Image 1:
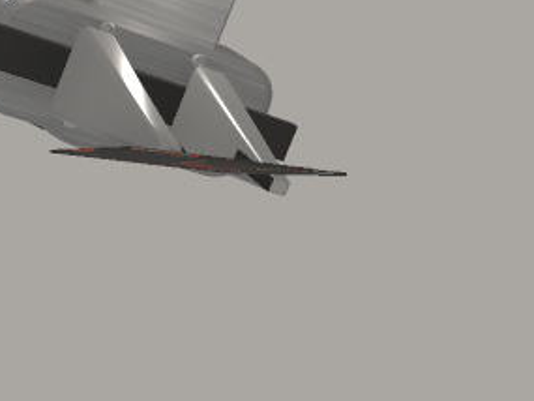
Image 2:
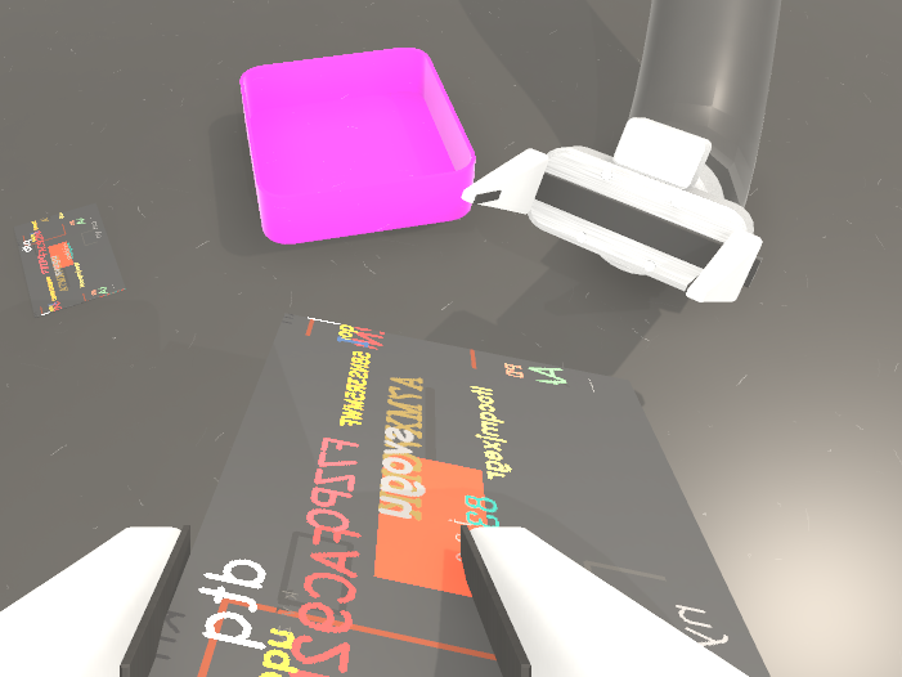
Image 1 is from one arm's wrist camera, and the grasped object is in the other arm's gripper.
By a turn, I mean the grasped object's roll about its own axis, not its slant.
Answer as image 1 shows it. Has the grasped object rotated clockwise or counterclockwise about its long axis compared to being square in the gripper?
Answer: counterclockwise
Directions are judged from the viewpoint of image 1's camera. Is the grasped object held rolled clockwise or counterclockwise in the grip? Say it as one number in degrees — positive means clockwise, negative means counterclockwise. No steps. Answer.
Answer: -9
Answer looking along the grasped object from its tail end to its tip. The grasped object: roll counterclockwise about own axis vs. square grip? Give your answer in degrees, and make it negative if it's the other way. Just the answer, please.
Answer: -9
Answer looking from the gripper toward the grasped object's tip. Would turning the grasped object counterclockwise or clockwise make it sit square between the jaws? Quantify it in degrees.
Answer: counterclockwise, 9°
